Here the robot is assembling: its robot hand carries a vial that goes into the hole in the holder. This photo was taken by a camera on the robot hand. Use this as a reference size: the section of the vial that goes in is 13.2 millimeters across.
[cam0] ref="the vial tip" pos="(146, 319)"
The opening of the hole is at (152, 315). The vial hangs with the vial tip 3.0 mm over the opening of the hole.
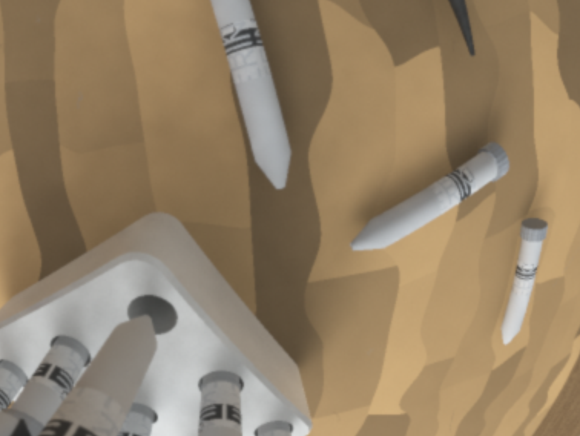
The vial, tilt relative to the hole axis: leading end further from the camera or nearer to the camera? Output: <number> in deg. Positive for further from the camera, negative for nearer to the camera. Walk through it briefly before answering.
Leading end at (146, 319)
30 mm back along its center line: (111, 381)
If it were straight, that would be at (122, 387)
The difference has a component of 1.8 px nearer to the camera
At about 2.47 px/mm, that's 1.8 / 2.47 = 0.7 mm
Its back end leans asin(0.7 / 30) = 1° that way, so its leading end points further from the camera
Final answer: 1
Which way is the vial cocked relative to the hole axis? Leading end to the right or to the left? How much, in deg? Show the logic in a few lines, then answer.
Leading end at (146, 319)
30 mm back along its center line: (111, 381)
If it were straight, that would be at (122, 387)
The difference has a component of 12.5 px to the left
At about 4.27 px/mm, that's 12.5 / 4.27 = 2.9 mm
Its back end leans asin(2.9 / 30) = 6° that way, so its leading end points to the right
Final answer: right, 6 degrees
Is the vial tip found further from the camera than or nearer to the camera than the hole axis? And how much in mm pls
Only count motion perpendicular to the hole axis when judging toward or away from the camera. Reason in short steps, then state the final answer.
Leading end at (146, 319), hole at (152, 315)
Gap along the axis ≈ 3.0 mm
Pushed straight in, it lands at (148, 313)
Its miss has a component of 0.3 px nearer to the camera
Scale that way ≈ 2.41 px/mm
Offset = 0.3 / 2.41 = 0.1 mm
Final answer: nearer, 0.1 mm
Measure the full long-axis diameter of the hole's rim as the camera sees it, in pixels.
51 px
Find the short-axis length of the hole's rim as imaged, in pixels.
38 px
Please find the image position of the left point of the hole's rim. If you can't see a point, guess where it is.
(127, 307)
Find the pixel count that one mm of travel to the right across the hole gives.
3.2
